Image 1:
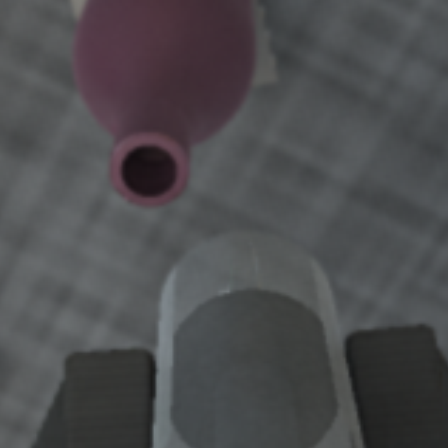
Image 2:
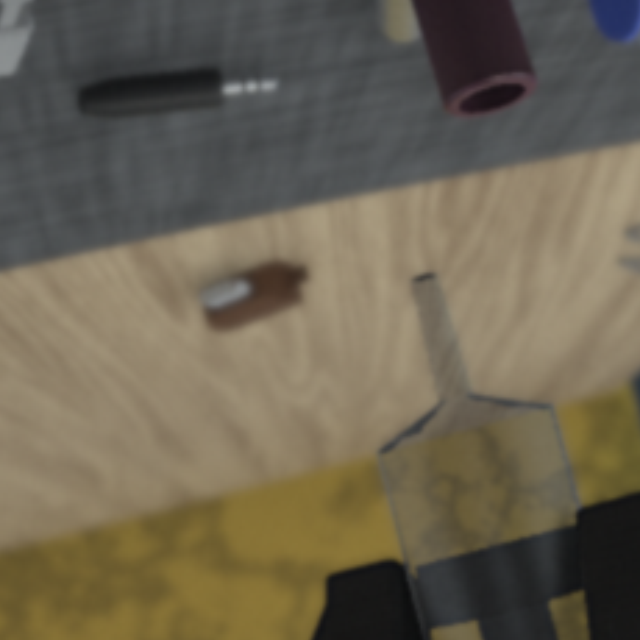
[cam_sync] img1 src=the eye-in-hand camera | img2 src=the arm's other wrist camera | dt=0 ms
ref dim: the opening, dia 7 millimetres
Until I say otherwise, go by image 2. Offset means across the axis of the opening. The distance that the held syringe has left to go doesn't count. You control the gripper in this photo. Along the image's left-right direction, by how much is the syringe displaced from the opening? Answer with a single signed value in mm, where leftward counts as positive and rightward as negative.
+11.5 mm
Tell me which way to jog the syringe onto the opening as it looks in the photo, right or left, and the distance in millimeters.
Right, 11.5 millimeters
